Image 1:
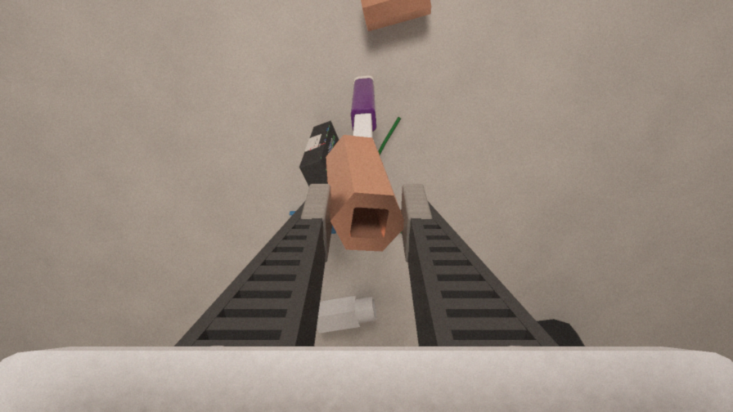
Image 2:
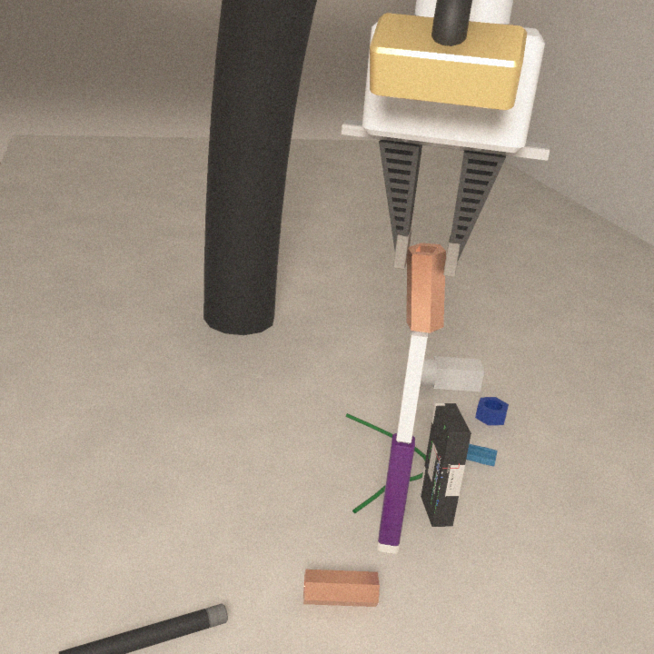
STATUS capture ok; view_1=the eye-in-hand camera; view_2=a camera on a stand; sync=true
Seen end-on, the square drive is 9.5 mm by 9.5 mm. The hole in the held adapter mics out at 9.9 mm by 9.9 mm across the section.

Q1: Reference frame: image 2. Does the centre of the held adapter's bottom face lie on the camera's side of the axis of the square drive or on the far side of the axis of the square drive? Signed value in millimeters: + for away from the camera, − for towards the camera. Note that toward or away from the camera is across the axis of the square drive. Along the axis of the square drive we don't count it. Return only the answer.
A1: -13.8
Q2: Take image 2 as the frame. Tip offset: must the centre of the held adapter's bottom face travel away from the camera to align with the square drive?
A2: Yes
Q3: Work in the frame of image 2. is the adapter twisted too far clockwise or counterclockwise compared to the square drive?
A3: clockwise
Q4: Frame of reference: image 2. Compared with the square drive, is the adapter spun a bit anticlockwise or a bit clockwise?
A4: clockwise
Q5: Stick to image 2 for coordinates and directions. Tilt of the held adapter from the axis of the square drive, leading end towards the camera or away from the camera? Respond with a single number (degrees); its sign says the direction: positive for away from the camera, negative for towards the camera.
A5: 0
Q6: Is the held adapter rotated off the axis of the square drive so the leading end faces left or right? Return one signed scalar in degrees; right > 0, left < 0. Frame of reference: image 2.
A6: 7
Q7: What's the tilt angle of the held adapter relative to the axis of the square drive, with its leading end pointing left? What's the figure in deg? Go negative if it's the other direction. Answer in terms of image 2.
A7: -7
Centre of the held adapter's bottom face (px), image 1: (354, 159)
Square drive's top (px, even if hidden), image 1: (362, 179)
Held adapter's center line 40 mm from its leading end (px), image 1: (366, 213)
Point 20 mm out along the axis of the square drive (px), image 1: (362, 203)
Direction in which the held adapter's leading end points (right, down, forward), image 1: [-0.12, -0.49, 0.86]
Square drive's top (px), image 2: (420, 329)
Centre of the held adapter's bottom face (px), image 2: (424, 325)
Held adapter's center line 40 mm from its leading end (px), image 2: (426, 259)
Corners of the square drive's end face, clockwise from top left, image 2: (413, 326), (426, 327), (426, 333), (413, 331)
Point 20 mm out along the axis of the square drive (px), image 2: (424, 299)
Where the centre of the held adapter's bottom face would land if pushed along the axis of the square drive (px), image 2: (422, 340)
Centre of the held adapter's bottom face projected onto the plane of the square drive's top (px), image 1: (355, 149)
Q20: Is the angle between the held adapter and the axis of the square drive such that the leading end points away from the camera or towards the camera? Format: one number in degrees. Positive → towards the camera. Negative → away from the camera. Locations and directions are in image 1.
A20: -1
